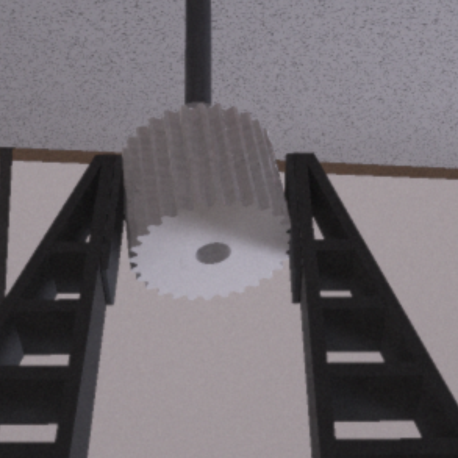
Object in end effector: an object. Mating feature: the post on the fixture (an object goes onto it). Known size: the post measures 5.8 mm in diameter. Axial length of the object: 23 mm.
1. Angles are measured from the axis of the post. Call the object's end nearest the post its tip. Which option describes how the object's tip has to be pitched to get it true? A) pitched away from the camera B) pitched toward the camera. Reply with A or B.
B
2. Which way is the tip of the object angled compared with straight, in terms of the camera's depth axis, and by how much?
Away from the camera, 31.7°
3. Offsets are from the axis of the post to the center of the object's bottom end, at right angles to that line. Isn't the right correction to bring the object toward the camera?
No
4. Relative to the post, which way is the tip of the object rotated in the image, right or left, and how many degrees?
Left, 7.5 degrees
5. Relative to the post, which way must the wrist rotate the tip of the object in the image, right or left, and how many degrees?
Right, 7.5 degrees
